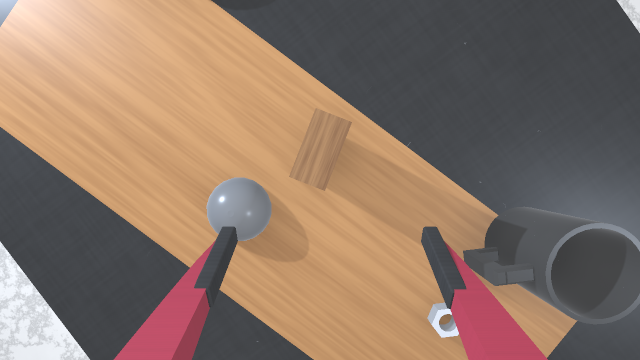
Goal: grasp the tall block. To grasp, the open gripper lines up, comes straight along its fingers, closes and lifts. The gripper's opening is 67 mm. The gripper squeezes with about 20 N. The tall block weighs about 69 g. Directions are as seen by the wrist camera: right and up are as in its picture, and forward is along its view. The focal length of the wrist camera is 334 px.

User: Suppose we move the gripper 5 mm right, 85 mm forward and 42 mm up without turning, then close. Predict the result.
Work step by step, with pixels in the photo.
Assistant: Open fingertips: (278, 144) and (387, 143)
Their height above the table: 105 mm
Way in: clear.
The fingers overlap it by 1 mm from their tips.
They meet a corner or a slope.
That's too steep for friction to hold.
Answer: It slips out of the fingers as they lift.

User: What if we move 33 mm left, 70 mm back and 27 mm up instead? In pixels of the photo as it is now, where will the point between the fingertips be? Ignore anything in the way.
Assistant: (126, 131)

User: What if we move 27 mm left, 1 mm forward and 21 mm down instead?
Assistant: (254, 292)
